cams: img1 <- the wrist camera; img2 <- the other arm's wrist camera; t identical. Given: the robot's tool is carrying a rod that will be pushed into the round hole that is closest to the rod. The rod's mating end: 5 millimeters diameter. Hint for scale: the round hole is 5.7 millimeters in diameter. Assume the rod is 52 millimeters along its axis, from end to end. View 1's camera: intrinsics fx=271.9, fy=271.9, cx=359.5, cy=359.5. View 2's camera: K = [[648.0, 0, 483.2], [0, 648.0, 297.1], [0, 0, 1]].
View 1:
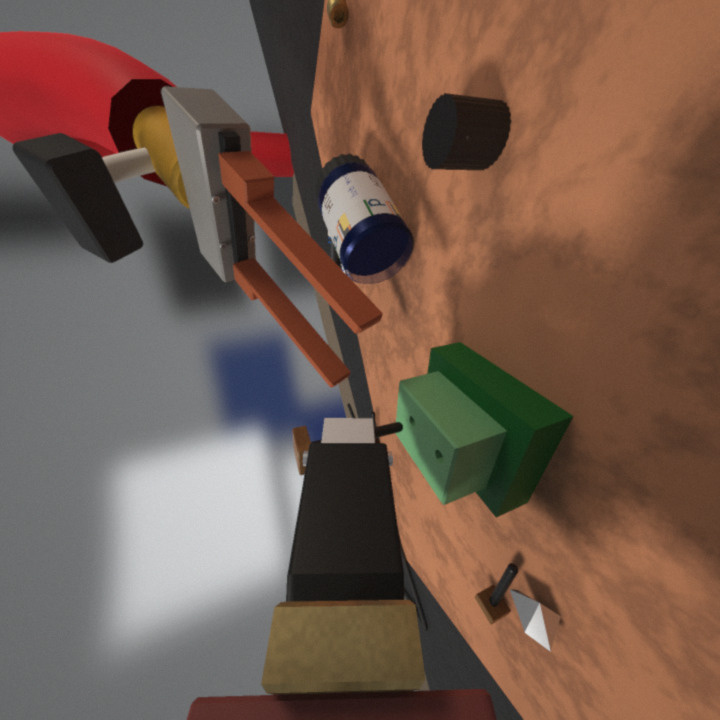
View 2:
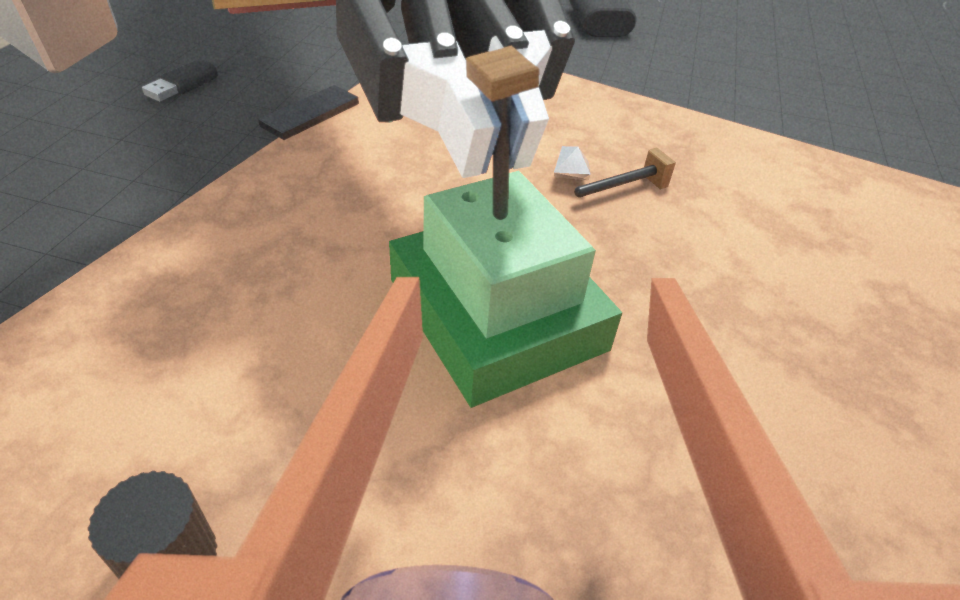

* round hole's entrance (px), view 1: (412, 421)
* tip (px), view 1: (402, 426)
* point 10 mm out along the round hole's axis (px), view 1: (394, 426)
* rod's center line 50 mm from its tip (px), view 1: (299, 450)
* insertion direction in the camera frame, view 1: [0.93, -0.19, 0.30]
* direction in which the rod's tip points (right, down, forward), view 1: [0.93, -0.13, 0.34]
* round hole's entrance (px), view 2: (503, 236)
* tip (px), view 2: (500, 218)
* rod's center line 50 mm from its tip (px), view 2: (502, 67)
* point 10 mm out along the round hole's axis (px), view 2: (506, 211)
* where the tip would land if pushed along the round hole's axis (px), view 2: (498, 234)
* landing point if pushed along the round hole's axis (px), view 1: (414, 422)
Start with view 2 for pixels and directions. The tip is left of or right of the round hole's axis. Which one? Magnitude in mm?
left, 1.7 mm
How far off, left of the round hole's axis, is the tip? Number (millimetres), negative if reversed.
1.7
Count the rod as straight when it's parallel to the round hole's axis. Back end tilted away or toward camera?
toward
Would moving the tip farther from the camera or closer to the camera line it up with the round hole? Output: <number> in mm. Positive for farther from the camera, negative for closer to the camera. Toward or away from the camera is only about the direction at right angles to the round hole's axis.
-0.9
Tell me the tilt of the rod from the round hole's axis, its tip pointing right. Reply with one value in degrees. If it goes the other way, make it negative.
4
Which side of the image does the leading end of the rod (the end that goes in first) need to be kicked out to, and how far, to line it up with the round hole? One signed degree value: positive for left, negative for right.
4°
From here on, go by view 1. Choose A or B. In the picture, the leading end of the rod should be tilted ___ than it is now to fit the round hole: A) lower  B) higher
B
